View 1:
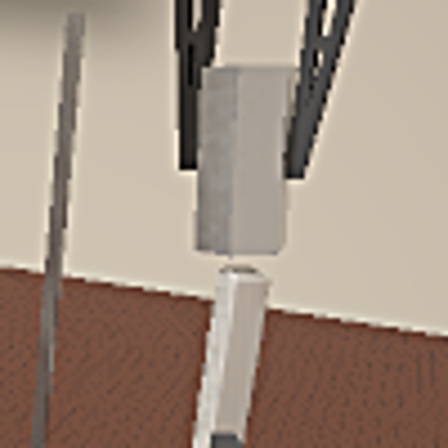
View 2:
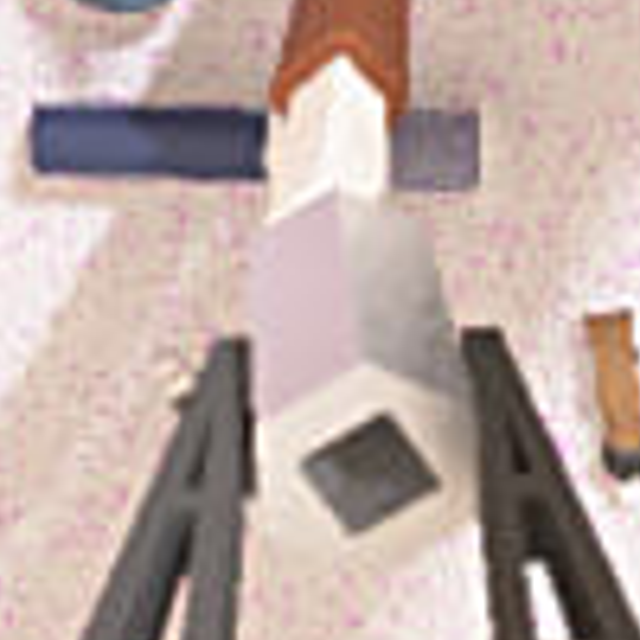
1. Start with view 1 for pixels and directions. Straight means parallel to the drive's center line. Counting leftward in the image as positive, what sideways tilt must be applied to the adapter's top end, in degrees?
-5.9°

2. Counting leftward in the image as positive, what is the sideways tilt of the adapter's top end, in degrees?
5.9°

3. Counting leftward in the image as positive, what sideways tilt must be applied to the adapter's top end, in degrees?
-5.9°

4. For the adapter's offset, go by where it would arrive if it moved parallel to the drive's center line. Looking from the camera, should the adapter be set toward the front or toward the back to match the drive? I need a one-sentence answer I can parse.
It should be set toward the front.

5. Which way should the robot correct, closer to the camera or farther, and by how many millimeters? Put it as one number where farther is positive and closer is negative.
-3.3 mm

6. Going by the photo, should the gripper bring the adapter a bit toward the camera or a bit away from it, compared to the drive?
A bit toward the camera, 3.3 mm.

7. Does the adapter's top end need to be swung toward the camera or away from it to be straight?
The top end needs to be swung toward the camera.

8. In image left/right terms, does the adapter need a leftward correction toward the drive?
No
